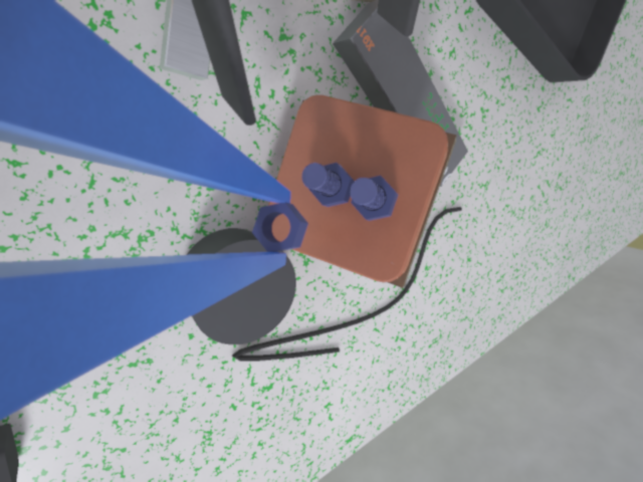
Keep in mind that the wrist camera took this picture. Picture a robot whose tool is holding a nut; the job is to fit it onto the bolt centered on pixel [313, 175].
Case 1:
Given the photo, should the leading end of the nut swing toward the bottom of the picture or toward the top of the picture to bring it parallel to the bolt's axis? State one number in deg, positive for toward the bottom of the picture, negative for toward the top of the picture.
0.0
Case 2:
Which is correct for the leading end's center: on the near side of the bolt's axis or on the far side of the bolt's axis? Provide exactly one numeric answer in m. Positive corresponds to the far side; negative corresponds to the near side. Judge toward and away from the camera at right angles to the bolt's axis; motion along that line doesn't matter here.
0.005
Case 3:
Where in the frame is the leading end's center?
(285, 228)
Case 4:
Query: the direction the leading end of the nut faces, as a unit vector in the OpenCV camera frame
[0.30, 0.00, 0.95]
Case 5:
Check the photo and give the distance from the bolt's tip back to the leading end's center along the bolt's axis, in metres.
0.002 m
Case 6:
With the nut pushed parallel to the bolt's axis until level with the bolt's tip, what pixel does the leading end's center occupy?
(287, 228)
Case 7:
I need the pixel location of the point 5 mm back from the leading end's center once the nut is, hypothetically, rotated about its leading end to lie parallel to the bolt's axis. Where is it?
(279, 227)
